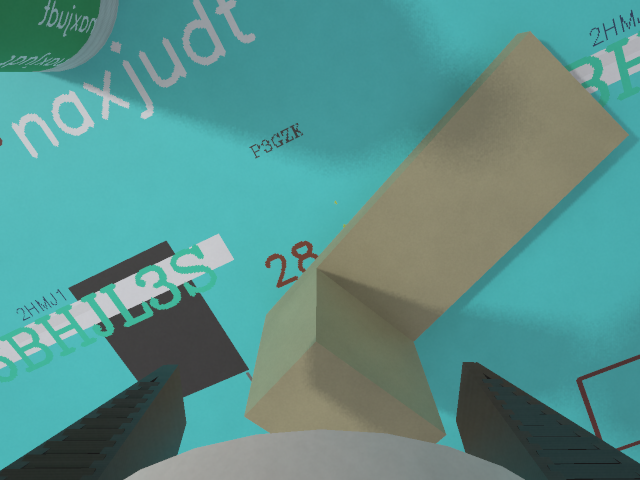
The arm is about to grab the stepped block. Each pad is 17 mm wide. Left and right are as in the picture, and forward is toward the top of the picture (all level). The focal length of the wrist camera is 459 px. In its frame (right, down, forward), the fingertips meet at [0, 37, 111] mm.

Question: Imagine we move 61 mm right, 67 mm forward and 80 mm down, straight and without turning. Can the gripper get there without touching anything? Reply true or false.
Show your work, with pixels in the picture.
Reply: Path of the gripper's tip: [320, 393] to [490, 92]
Height above the table: 100 mm to 20 mm
Nothing is in the way.
Answer: true

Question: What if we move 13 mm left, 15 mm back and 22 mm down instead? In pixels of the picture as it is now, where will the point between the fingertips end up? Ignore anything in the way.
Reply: [278, 386]

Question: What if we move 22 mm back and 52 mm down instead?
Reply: [320, 348]

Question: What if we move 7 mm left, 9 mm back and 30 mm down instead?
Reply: [298, 354]

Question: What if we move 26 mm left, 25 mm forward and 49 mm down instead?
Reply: [239, 230]

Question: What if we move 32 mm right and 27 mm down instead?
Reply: [428, 334]

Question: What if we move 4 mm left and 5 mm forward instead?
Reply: [303, 376]

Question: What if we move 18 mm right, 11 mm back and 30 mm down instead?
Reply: [376, 359]
